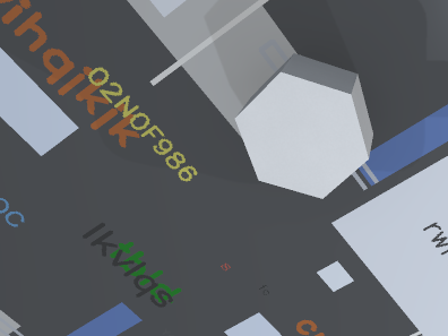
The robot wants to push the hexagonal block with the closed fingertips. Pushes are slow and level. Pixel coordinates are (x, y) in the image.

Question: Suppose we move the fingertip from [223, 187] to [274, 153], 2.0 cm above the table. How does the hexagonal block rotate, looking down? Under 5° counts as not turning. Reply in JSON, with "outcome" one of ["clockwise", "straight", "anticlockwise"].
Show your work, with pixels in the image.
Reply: In the image, it goes mostly right.
The center of mass is at [308, 126]. Projected to the push's height, it's at [305, 133].
The push's line passes through the center of mass.
Pushing right, through the center of mass, slides it with almost no turn.
Answer: {"outcome": "straight"}
